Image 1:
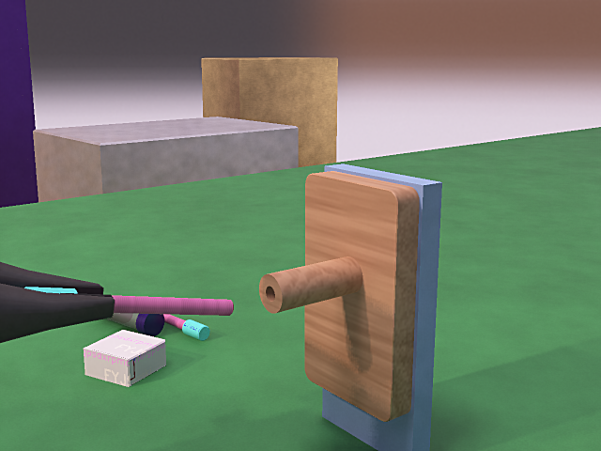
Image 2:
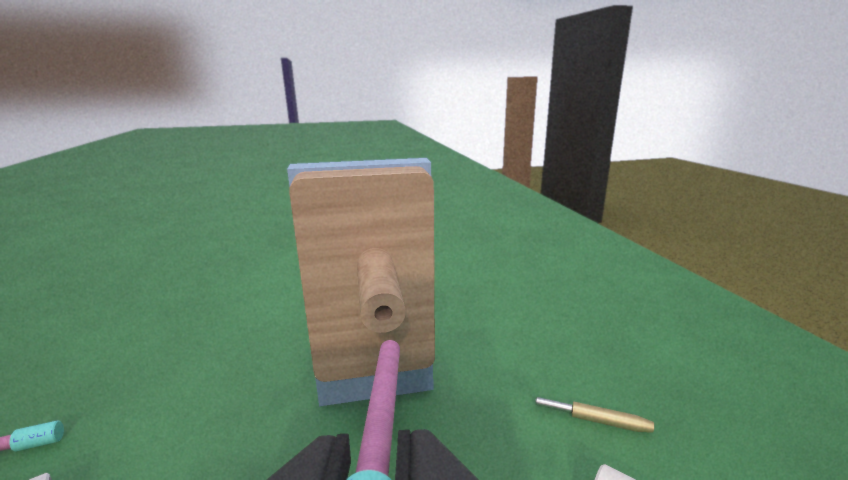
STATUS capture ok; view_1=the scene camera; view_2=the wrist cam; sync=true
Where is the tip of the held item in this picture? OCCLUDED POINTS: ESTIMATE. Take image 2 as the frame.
(390, 348)
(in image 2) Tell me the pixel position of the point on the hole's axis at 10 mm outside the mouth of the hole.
(386, 329)
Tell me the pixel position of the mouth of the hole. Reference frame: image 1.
(270, 293)
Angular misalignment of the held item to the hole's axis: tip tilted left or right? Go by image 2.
Right
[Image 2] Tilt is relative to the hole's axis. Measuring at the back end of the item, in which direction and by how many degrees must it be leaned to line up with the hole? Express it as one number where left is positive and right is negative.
-8°
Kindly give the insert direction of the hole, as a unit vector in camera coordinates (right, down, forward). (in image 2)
[-0.19, -0.35, 0.92]
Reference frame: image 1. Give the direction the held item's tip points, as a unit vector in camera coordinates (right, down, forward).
[0.86, 0.08, 0.50]
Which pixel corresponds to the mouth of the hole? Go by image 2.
(383, 313)
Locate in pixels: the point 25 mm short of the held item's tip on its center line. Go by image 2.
(383, 392)
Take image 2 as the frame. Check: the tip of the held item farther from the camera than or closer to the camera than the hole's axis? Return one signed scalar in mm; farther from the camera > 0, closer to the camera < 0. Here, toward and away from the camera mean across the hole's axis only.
1.6
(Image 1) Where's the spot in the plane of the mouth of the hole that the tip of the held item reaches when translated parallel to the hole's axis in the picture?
(271, 297)
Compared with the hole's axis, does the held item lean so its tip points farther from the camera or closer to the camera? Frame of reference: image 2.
Farther
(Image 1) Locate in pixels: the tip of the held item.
(231, 307)
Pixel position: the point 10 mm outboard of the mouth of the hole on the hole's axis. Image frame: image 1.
(248, 299)
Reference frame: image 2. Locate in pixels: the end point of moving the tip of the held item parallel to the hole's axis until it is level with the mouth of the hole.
(384, 317)
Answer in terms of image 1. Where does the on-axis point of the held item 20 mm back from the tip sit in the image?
(180, 306)
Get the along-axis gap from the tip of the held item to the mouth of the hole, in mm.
18.1
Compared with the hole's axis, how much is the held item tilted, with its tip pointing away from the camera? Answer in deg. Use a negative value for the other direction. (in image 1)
-4
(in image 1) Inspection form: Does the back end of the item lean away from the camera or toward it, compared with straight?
The back end leans 4° away from the camera.
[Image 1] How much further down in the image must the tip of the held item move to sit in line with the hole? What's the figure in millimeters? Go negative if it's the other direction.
-1.6
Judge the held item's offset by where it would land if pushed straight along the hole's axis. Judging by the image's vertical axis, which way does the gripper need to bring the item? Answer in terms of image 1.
Up
